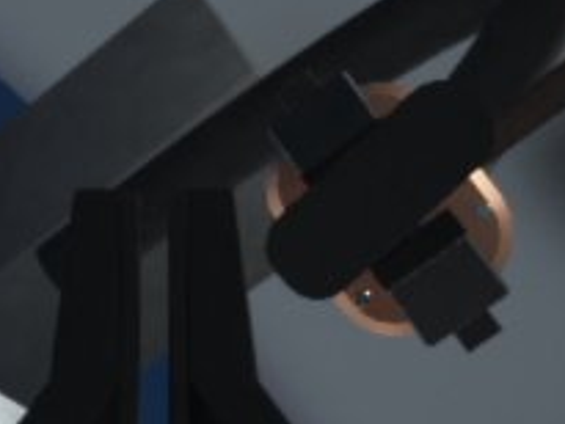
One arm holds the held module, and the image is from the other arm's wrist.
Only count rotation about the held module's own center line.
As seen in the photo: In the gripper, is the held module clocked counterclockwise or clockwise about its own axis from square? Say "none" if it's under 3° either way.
Counterclockwise
